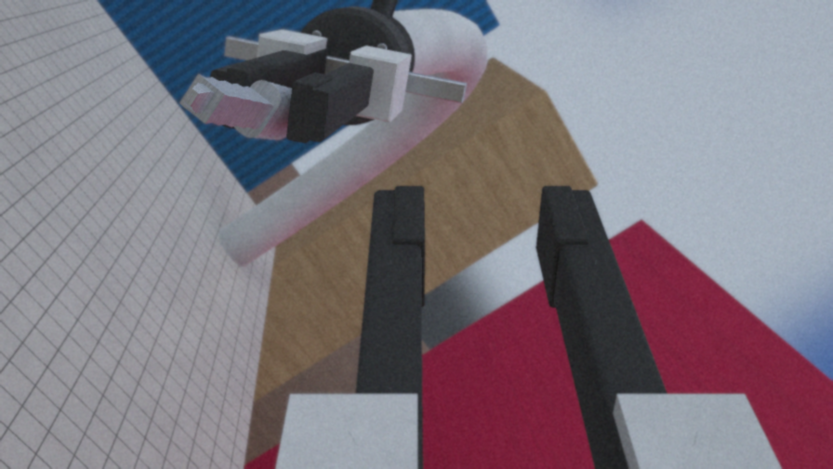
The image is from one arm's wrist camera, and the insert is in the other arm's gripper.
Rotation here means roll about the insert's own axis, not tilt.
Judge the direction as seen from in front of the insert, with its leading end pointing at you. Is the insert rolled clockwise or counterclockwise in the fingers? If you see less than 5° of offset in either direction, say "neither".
clockwise
